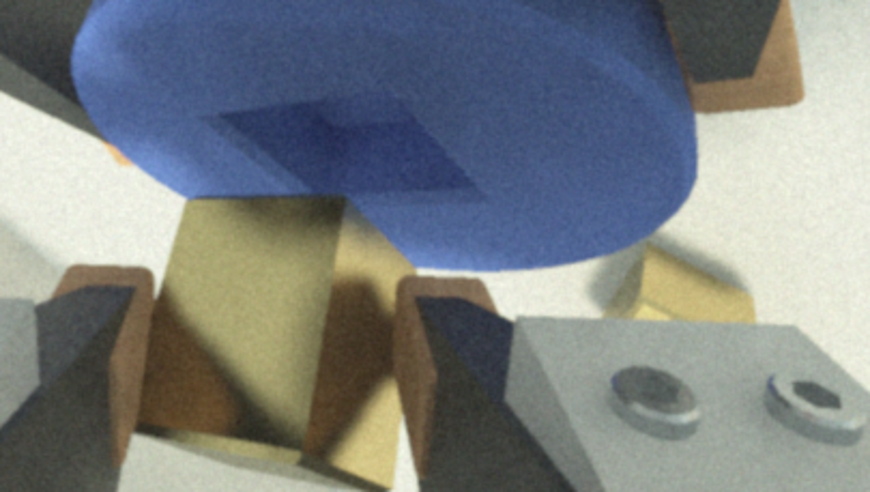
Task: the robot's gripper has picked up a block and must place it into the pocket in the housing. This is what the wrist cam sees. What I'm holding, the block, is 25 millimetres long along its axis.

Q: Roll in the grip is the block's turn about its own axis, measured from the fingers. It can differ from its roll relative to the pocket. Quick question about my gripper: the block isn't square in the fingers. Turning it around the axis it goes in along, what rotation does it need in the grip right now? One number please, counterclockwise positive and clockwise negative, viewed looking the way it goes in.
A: -30°
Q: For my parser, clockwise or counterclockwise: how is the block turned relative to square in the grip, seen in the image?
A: counterclockwise
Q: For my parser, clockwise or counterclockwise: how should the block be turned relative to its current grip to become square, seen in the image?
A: clockwise
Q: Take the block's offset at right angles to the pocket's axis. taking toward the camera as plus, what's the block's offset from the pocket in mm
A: +4 mm
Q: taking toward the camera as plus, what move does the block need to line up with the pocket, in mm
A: -4 mm
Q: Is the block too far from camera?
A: No
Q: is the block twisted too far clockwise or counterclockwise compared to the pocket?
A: clockwise
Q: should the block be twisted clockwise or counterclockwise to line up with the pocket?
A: counterclockwise
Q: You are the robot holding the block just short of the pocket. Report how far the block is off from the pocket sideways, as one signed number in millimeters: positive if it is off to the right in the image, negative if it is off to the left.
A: -3 mm
